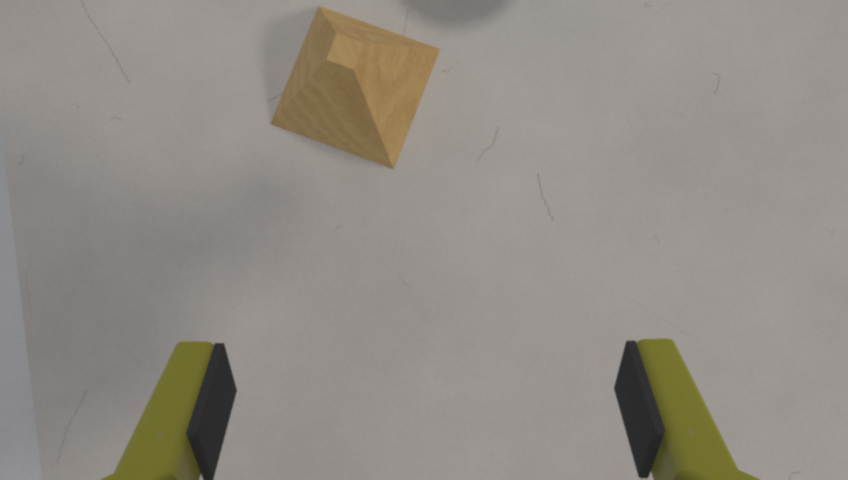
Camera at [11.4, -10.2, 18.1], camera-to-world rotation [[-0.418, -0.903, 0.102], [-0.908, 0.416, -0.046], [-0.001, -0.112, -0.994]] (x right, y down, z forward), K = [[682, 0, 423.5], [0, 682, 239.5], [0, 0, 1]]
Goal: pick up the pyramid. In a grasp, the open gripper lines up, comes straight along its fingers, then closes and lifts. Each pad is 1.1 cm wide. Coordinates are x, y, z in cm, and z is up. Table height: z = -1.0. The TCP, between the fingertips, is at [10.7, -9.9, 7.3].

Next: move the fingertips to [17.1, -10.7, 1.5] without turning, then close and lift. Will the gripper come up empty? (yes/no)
yes

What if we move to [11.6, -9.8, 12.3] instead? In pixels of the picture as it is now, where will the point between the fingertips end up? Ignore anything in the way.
[374, 318]

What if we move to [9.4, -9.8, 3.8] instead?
[444, 414]
